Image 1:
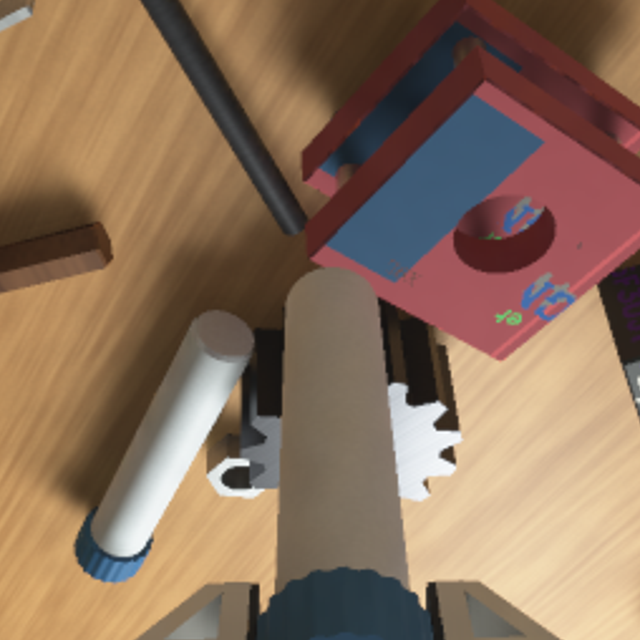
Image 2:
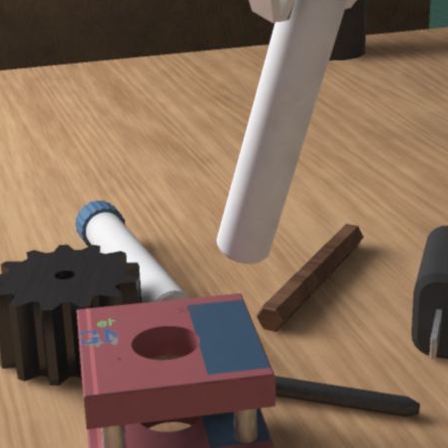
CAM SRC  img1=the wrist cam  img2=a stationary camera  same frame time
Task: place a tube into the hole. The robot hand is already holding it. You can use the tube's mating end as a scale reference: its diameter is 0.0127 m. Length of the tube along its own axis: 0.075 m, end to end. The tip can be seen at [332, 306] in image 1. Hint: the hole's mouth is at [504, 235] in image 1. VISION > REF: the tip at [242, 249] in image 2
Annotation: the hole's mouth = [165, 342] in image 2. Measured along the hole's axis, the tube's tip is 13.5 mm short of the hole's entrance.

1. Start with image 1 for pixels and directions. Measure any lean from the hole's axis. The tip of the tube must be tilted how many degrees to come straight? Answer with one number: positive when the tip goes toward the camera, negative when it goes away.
+18°
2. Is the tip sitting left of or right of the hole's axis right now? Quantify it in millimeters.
left, 25.5 mm
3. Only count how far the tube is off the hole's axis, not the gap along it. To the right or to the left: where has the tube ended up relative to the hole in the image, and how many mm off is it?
To the left, 25.5 mm
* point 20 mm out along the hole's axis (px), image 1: [527, 332]
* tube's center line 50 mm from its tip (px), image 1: [340, 526]
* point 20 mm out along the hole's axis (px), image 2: [161, 260]
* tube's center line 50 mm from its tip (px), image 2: [298, 56]
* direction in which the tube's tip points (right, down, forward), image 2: [-0.23, 0.82, 0.52]
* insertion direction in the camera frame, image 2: [0.02, 0.92, 0.38]
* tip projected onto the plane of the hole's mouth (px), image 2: [243, 300]
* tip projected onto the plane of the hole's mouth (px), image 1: [326, 241]
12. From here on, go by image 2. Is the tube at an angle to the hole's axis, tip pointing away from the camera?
yes
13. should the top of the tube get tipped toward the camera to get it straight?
no
